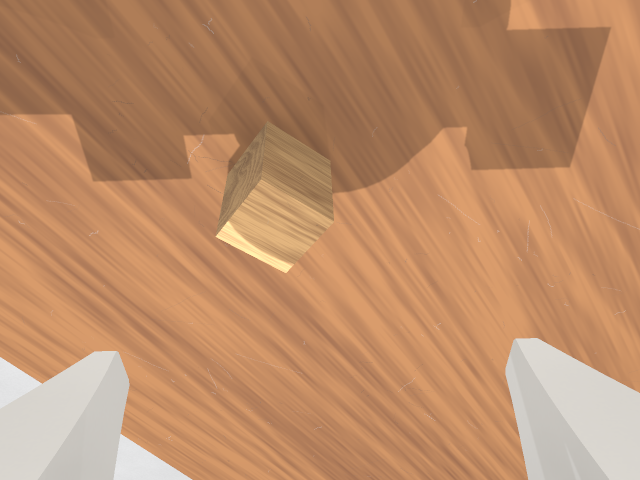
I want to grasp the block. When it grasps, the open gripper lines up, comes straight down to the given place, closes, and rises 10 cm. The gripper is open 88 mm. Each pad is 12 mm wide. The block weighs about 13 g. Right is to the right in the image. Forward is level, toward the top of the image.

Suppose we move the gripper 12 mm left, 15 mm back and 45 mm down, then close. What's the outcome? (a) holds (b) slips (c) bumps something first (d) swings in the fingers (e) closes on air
e

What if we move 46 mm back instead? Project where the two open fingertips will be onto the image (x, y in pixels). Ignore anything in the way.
[159, 471] and [475, 462]

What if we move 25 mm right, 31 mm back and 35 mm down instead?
[254, 336] and [537, 328]

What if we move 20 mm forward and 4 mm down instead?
[108, 288] and [524, 276]

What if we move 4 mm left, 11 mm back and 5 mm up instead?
[110, 412] and [486, 401]
